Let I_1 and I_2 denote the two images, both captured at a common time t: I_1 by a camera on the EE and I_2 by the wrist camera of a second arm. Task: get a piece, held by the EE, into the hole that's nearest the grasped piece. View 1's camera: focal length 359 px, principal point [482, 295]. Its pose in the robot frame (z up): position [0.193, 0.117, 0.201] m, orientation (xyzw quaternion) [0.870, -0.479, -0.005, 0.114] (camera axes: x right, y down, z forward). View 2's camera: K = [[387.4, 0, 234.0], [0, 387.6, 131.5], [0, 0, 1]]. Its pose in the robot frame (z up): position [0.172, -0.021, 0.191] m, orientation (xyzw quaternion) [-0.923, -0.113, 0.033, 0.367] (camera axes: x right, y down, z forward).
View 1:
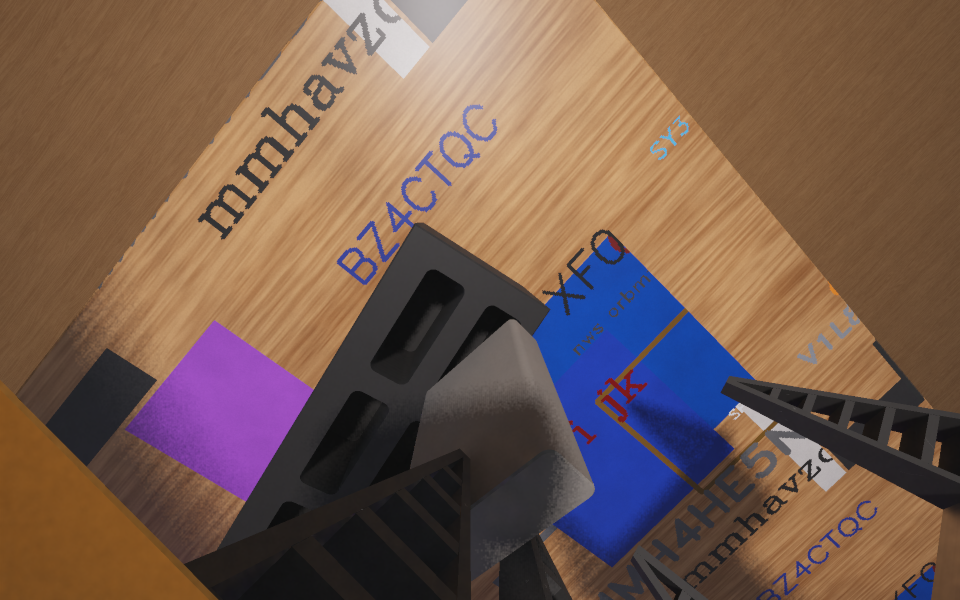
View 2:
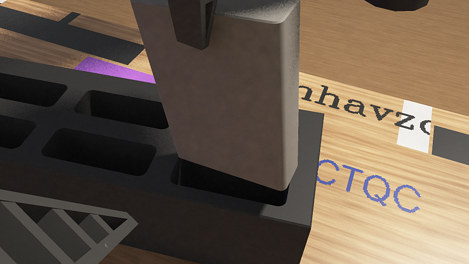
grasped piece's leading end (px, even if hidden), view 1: [480, 369]
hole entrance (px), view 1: [474, 361]
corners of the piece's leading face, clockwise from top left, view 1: [424, 394], [512, 317], [538, 343], [451, 416]
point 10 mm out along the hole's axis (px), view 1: [476, 371]
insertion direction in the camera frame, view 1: [-0.10, -0.20, 0.97]
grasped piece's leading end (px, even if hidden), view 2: [235, 159]
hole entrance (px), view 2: [230, 177]
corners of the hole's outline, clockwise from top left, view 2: [181, 151], [291, 173], [285, 208], [167, 182]
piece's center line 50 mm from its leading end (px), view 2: [219, 55]
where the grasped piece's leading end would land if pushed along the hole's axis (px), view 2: [235, 178]
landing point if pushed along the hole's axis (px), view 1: [477, 357]

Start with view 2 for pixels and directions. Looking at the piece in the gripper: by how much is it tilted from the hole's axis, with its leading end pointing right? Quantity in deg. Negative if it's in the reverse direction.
7

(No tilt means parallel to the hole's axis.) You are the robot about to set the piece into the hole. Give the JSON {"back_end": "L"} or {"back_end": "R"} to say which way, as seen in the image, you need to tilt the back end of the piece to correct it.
{"back_end": "R"}

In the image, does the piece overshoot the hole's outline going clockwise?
Yes.

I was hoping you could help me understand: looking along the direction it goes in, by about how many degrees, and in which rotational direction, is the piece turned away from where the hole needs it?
13° clockwise

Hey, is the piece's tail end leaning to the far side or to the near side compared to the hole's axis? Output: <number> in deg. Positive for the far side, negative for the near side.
2

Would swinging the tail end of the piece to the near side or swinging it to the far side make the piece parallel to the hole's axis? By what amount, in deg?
near side, 2°
